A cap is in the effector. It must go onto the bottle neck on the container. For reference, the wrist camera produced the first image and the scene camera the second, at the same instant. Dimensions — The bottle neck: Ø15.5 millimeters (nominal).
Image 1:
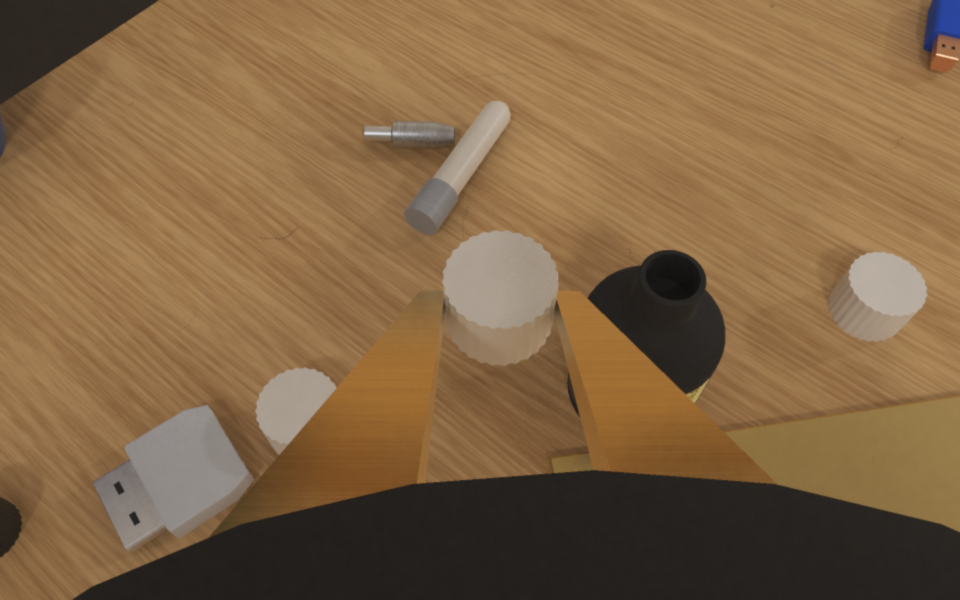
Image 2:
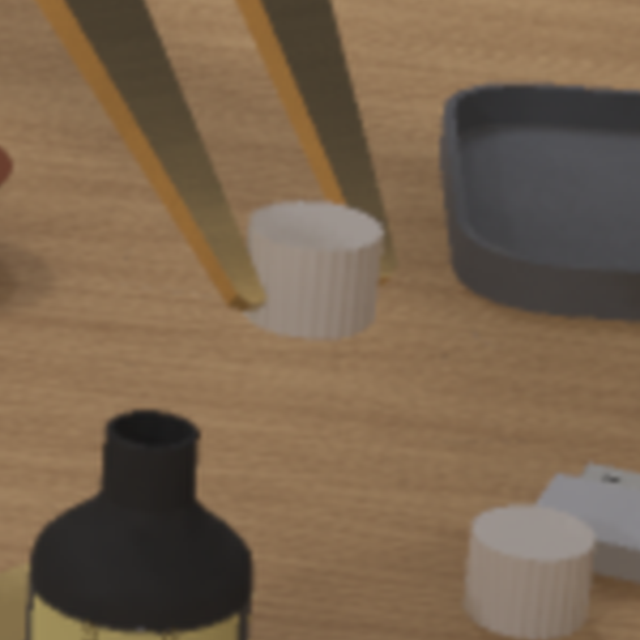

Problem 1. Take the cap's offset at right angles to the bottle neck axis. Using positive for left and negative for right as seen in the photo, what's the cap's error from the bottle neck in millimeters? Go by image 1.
+35 mm
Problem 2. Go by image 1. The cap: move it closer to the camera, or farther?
Farther
